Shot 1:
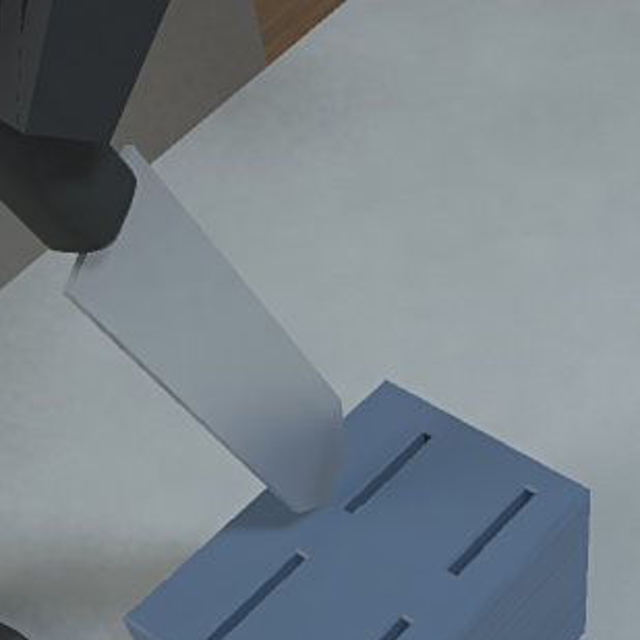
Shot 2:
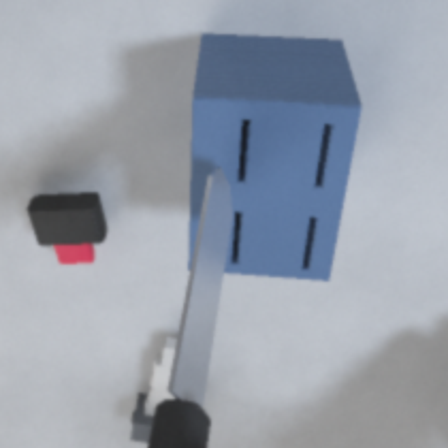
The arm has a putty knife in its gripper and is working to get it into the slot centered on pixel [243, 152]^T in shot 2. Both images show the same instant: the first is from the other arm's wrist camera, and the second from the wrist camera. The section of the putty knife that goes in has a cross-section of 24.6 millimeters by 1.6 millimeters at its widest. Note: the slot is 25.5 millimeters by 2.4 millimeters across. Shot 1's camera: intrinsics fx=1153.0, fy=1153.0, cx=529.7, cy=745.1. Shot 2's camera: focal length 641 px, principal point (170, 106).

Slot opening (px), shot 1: (388, 470)
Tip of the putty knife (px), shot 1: (336, 475)
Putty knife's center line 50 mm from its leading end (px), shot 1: (195, 322)
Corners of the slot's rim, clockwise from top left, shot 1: (342, 506), (423, 429), (432, 434), (351, 512)
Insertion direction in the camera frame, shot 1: [0.02, 0.49, 0.87]
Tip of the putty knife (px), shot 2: (224, 176)
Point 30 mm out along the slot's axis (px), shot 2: (242, 210)
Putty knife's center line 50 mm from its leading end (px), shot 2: (199, 318)
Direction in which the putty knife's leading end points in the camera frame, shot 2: [0.20, -0.76, 0.61]
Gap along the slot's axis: 3 mm
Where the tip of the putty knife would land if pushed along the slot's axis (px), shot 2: (224, 172)
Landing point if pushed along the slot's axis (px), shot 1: (338, 484)

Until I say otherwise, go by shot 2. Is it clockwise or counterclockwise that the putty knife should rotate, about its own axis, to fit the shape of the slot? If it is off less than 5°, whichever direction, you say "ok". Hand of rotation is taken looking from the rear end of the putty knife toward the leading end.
Clockwise

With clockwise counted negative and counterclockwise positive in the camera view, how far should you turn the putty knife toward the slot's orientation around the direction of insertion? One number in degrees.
-17°

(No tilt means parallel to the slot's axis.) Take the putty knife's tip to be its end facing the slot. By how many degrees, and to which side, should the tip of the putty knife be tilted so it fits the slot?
6° to the left

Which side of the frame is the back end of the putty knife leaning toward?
Left

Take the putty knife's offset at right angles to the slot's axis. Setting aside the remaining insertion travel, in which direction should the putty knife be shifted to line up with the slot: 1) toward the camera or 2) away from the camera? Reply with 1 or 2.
1

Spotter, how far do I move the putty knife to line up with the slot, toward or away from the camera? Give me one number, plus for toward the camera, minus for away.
+9 mm

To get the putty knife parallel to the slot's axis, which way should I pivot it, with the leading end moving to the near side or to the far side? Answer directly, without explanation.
Far side

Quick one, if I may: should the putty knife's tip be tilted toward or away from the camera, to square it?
Away

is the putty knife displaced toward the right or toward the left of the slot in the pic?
toward the left

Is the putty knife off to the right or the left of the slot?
It's off to the left.
